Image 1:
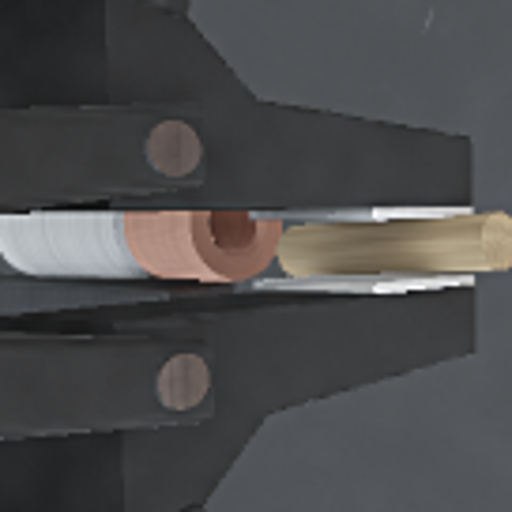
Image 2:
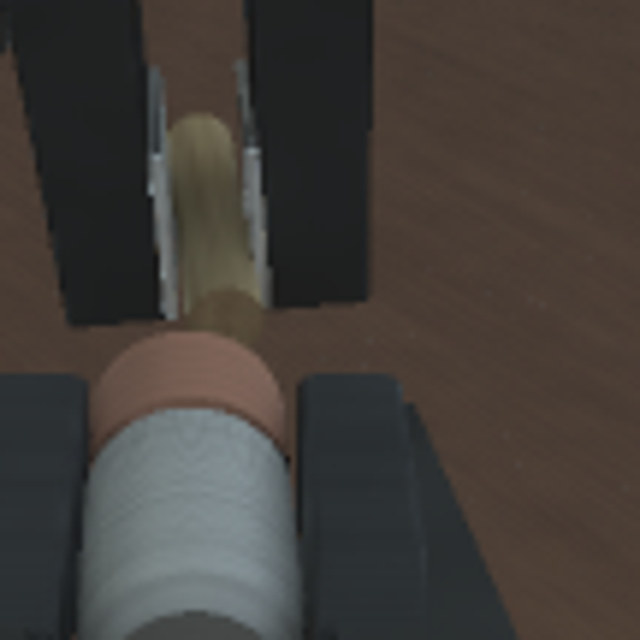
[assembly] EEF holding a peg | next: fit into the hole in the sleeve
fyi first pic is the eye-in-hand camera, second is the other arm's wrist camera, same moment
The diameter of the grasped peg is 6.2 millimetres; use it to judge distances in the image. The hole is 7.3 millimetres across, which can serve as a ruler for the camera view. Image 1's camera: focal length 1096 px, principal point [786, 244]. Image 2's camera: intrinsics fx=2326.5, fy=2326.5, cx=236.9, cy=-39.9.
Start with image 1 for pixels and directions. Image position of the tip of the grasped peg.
[299, 251]
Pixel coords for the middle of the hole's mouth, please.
[238, 222]
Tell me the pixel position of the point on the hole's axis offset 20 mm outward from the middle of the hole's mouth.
[367, 222]
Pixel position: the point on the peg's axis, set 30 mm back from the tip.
[492, 241]
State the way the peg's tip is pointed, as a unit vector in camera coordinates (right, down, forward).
[-0.89, 0.04, 0.44]
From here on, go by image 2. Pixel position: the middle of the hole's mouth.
[187, 419]
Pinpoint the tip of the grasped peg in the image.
[225, 321]
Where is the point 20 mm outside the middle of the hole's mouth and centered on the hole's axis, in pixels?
[184, 308]
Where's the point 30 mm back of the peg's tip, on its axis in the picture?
[199, 151]
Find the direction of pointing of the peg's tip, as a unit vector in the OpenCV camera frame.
[0.08, 0.37, -0.92]
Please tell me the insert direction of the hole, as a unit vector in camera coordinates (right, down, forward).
[0.03, 0.27, -0.96]
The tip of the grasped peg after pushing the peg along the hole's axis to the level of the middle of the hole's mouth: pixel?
[230, 388]
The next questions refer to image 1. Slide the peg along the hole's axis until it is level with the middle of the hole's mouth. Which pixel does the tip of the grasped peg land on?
[224, 250]
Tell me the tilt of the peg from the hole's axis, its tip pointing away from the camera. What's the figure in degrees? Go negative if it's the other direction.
7
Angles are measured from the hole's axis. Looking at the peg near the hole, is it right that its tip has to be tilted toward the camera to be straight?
Yes
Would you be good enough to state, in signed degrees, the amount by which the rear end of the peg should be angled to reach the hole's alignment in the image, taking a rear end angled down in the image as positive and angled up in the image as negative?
+2°
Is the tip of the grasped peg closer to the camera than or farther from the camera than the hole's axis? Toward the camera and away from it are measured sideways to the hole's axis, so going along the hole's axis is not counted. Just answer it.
closer
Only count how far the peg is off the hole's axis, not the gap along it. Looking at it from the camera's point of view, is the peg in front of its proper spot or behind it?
front
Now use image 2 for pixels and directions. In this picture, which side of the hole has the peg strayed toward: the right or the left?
It has strayed toward the right.
